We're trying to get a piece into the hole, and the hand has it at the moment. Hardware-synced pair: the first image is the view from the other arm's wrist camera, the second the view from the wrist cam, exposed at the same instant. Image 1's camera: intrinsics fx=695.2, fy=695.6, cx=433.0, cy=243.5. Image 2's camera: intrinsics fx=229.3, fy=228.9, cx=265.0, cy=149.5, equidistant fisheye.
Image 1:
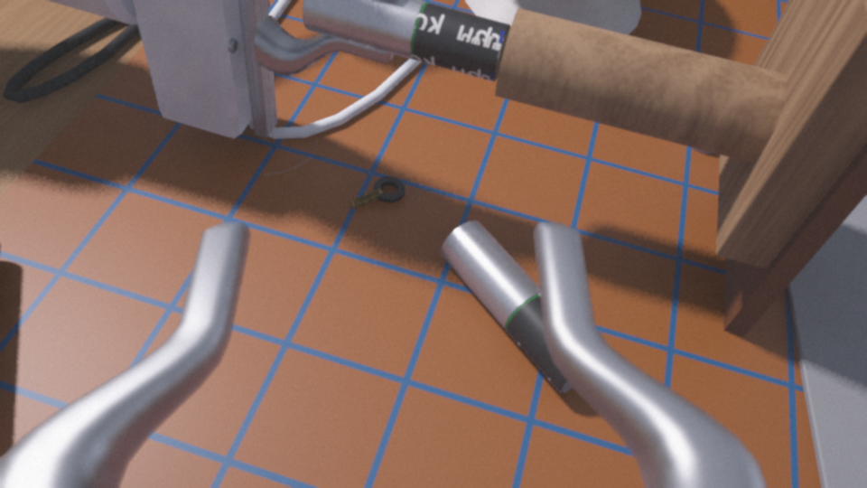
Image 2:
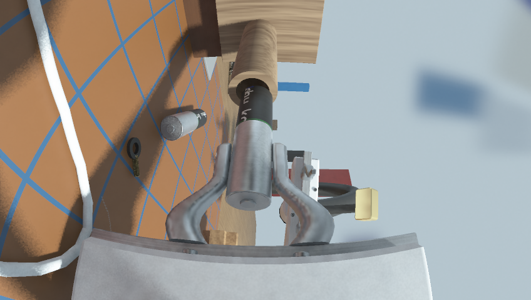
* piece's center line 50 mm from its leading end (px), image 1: (355, 13)
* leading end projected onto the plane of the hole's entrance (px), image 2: (256, 97)
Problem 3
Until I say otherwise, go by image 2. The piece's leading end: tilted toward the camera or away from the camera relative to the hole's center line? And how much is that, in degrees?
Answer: away, 2 degrees
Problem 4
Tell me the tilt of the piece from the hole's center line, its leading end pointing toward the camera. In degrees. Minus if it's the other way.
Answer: -2
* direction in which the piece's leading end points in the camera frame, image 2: [0.03, -0.77, 0.63]
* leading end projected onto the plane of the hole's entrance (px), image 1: (505, 54)
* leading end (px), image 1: (503, 53)
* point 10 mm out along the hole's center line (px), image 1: (477, 45)
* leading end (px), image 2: (256, 98)
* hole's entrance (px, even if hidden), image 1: (506, 53)
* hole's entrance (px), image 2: (252, 91)
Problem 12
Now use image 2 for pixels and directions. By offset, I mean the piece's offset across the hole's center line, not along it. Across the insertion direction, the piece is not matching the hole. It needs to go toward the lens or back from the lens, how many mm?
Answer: Toward the lens, 3.7 mm.
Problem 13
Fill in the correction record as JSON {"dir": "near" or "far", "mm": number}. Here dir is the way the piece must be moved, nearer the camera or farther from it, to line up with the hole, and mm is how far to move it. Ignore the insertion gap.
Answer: {"dir": "near", "mm": 3.7}
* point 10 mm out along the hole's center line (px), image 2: (251, 103)
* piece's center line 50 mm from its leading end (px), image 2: (250, 170)
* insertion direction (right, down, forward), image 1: [0.96, 0.27, -0.11]
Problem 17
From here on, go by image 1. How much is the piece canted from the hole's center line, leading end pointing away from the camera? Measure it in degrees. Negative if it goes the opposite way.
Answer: -1
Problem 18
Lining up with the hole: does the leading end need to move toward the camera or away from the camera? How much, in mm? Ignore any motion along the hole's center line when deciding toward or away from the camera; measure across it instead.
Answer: away, 4.5 mm
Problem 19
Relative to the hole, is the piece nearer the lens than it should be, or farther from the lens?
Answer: Nearer
